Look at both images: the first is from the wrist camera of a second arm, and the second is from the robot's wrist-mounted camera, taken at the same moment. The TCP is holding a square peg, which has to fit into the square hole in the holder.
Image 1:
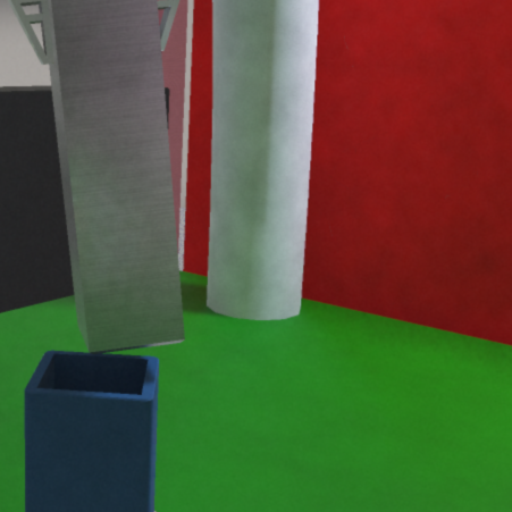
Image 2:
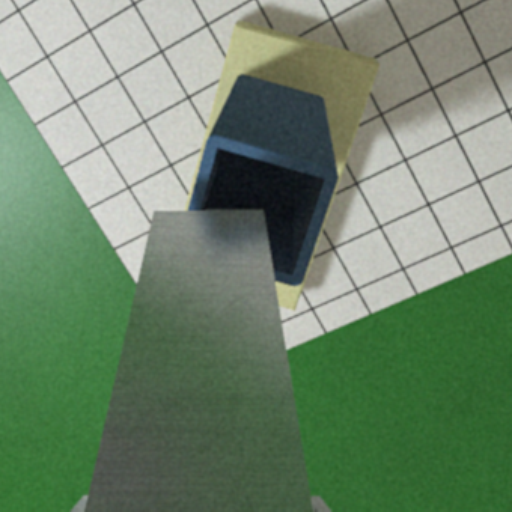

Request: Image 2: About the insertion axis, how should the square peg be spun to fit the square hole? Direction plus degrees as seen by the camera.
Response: CW 15°

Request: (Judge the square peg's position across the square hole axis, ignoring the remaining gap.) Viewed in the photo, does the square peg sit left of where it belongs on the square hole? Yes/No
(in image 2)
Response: Yes

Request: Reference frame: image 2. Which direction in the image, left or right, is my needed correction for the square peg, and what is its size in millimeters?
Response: Right, 10 mm

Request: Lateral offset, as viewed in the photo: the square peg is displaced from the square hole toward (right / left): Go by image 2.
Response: Left

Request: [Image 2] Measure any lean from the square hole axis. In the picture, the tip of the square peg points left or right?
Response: left

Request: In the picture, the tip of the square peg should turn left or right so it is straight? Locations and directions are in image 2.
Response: right

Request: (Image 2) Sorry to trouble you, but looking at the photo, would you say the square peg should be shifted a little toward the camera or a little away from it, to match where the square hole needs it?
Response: toward

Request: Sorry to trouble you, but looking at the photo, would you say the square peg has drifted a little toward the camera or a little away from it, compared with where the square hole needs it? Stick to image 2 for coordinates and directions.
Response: away
